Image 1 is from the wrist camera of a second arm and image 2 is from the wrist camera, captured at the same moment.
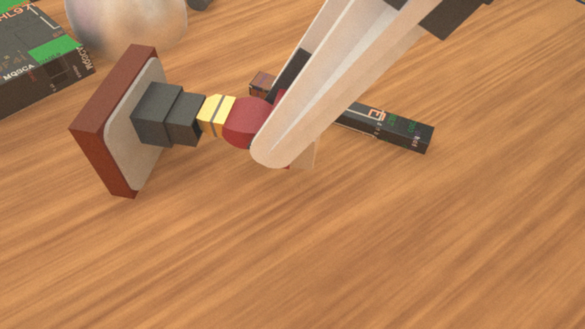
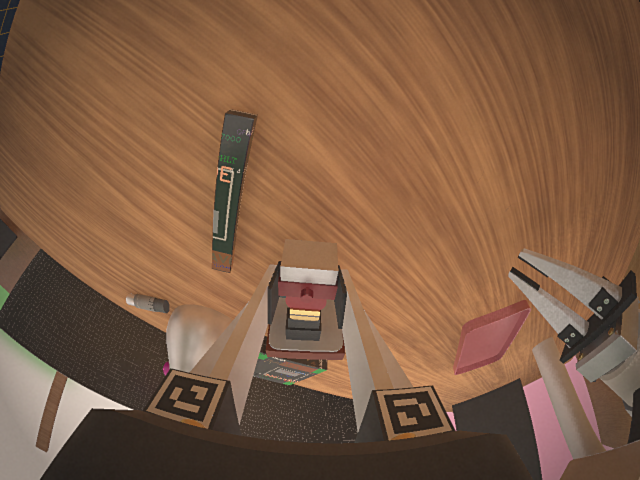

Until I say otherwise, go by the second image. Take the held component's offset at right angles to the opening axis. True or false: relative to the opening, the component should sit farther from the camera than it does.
True
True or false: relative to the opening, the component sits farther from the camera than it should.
False
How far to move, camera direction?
5 mm away from the camera.
